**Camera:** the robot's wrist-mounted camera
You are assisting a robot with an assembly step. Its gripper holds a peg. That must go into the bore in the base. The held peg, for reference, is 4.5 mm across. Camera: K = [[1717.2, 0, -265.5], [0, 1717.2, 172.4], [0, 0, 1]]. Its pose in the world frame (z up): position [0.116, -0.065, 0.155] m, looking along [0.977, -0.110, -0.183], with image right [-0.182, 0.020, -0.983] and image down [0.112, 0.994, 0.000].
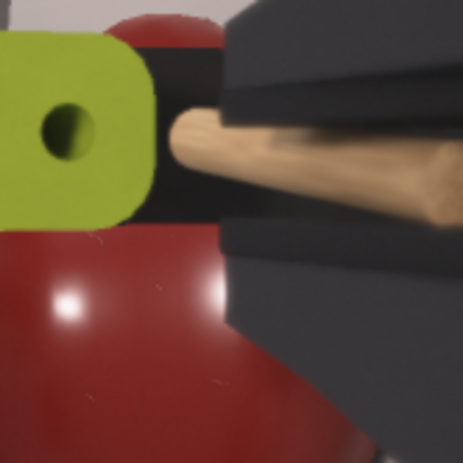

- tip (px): (200, 139)
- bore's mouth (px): (68, 132)
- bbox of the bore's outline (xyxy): [41, 103, 95, 160]
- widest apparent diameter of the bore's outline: 58 px
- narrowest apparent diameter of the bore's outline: 54 px
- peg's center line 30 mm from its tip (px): (380, 171)
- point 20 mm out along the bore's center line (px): (170, 125)
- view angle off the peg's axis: 19 degrees
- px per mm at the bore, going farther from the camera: 11.2
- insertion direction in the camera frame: [-0.18, 0.00, 0.98]
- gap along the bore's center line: 2.17 cm
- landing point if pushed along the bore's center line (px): (85, 143)
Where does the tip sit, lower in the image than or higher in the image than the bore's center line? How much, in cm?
lower, 0.11 cm
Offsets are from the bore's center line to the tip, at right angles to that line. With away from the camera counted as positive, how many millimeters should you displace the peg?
-1.5 mm
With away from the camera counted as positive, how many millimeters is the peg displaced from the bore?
1.5 mm
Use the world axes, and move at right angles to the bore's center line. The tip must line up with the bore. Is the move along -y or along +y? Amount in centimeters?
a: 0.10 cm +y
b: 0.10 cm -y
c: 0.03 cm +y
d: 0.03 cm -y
b
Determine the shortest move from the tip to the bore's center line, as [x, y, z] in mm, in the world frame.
[-0.1, -1.0, 1.6]
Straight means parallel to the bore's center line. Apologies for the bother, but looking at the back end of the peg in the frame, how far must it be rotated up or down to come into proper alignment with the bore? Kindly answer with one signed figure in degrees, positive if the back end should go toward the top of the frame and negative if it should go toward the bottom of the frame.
+4°
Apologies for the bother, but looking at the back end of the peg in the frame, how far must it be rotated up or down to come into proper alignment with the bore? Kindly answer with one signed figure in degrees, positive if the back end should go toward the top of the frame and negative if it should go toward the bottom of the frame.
+4°
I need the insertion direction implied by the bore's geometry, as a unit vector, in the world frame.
[0.99, -0.11, 0.00]
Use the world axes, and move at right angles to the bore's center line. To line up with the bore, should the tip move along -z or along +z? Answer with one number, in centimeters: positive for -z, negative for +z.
-0.16
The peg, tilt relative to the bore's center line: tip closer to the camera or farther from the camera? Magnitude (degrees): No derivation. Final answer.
farther, 7 degrees
